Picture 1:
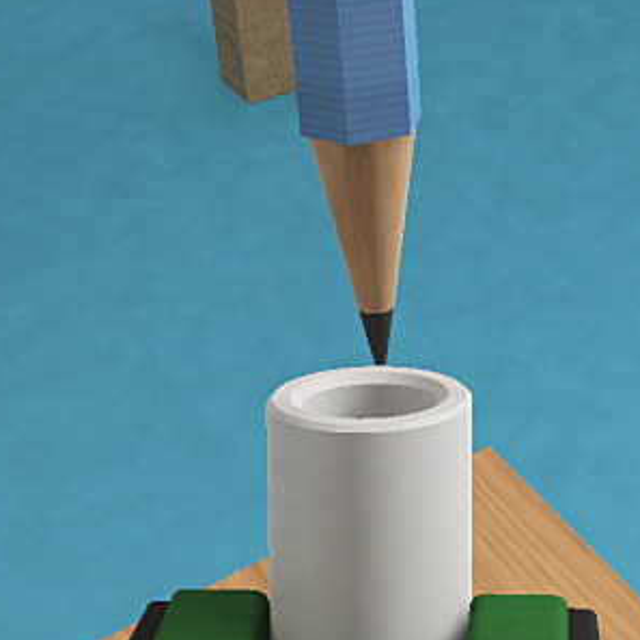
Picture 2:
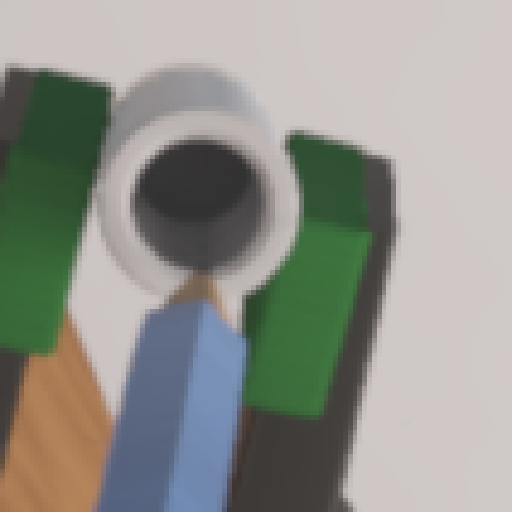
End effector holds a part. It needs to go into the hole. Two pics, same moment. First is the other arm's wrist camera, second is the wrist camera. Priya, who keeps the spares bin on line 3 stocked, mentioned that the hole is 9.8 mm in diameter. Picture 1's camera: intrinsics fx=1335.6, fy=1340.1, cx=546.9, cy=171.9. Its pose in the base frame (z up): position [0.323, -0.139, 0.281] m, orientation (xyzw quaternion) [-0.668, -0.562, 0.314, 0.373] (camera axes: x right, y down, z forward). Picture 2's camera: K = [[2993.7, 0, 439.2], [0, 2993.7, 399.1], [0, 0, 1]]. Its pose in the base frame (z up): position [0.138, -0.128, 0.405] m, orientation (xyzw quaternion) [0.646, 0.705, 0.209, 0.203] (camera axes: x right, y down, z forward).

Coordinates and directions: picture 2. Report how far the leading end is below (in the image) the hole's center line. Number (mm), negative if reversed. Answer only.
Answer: 4

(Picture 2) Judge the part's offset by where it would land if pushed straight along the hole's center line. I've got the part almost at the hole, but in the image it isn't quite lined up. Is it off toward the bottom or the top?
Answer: bottom

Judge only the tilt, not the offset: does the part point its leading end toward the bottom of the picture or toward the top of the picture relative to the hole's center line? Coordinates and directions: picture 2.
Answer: Up

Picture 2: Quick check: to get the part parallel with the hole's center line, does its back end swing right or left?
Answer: Right

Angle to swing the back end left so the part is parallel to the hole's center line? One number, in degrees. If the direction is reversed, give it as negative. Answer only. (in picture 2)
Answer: -5.0
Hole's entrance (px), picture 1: (370, 393)
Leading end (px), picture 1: (380, 362)
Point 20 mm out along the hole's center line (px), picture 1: (368, 114)
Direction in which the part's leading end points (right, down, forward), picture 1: [0.03, 0.94, 0.34]
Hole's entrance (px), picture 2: (198, 205)
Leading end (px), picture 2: (204, 267)
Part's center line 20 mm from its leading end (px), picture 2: (184, 370)
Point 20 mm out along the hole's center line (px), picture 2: (203, 244)
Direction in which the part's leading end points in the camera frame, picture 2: [-0.01, -0.38, 0.93]
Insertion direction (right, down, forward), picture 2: [-0.10, -0.19, 0.98]
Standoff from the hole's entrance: 3 mm
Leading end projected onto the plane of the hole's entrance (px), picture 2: (203, 260)
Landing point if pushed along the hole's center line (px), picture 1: (380, 410)

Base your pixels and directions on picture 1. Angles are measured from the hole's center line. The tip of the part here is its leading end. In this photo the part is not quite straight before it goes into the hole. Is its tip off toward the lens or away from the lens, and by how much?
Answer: Away from the lens, 11.7°
